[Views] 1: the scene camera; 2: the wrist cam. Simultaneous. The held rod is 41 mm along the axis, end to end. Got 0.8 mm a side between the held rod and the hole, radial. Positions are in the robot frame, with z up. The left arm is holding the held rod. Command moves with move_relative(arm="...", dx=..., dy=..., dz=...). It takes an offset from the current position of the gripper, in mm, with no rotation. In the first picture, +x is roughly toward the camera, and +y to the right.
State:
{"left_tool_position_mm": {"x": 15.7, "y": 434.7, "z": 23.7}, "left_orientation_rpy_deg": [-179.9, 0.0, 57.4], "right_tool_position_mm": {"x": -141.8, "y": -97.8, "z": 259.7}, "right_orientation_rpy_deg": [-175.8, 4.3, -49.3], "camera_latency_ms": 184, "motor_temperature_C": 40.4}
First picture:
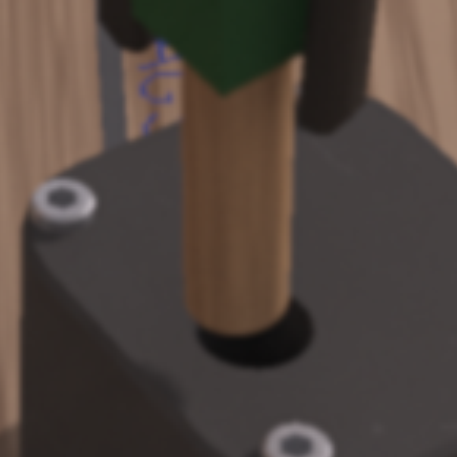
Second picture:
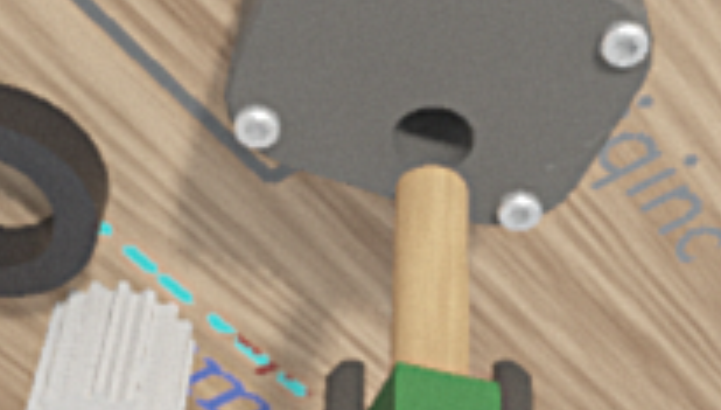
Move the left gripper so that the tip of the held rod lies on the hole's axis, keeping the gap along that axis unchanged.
move_relative(arm="left", dx=-2.4, dy=1.8, dz=0.0)
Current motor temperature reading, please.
40.4 C
